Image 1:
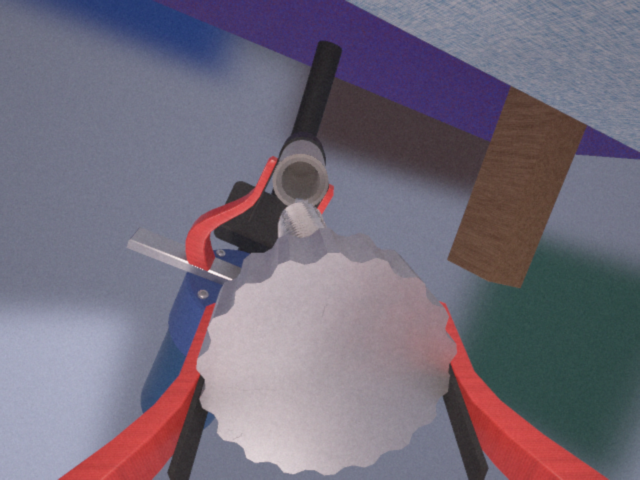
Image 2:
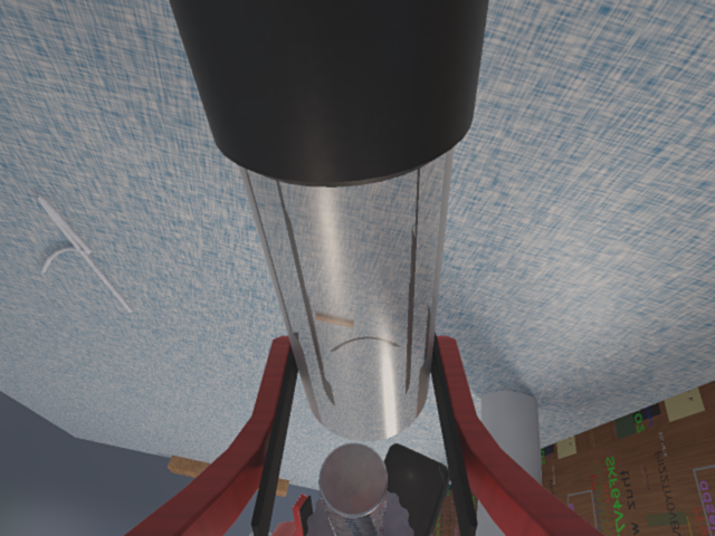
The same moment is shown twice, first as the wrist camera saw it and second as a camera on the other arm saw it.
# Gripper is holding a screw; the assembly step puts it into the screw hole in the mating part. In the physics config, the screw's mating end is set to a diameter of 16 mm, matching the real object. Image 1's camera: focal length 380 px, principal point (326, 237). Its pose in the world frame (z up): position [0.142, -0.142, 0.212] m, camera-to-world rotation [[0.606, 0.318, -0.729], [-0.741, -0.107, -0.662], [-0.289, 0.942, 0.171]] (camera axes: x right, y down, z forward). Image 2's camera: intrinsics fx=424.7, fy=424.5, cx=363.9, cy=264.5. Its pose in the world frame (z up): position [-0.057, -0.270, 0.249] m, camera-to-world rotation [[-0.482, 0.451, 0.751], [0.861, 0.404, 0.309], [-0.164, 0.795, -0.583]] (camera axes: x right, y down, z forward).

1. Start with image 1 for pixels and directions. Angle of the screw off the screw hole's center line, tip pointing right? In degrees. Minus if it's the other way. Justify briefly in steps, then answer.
Tip at (301, 222)
50 mm back along its center line: (312, 281)
If it were straight, that would be at (297, 290)
The difference has a component of 15.2 px right
At about 4.34 px/mm, that's 15.2 / 4.34 = 3.5 mm
Its tail end leans asin(3.5 / 50) = 4° that way, so its tip points left
Final answer: -4
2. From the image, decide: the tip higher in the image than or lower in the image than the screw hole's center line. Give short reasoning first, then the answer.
Tip at (301, 222), screw hole at (300, 182)
Gap along the axis ≈ 27.7 mm
Pushed straight in, it lands at (302, 202)
Its miss has a component of 20.5 px down in the image
Scale that way ≈ 2.34 px/mm
Offset = 20.5 / 2.34 = 8.8 mm
Final answer: Lower
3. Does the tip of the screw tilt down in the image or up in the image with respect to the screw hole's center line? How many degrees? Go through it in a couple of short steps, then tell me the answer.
Tip at (301, 222)
50 mm back along its center line: (312, 281)
If it were straight, that would be at (297, 290)
The difference has a component of 8.3 px up in the image
At about 3.87 px/mm, that's 8.3 / 3.87 = 2.1 mm
Its tail end leans asin(2.1 / 50) = 2° that way, so its tip points down in the image
Final answer: Down, 2 degrees
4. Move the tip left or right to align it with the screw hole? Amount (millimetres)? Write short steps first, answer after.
Tip at (301, 222), screw hole at (300, 182)
Gap along the axis ≈ 27.7 mm
Pushed straight in, it lands at (302, 202)
Its miss has a component of 0.9 px right
Scale that way ≈ 2.39 px/mm
Offset = 0.9 / 2.39 = 0.4 mm
Final answer: Left, 0.4 mm
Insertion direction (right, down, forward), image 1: [-0.05, -0.35, 0.94]
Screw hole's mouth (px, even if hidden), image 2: (366, 380)
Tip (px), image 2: (353, 477)
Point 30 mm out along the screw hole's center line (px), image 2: (372, 446)
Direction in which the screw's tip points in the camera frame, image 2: [-0.01, -0.66, -0.75]
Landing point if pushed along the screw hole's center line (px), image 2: (342, 419)
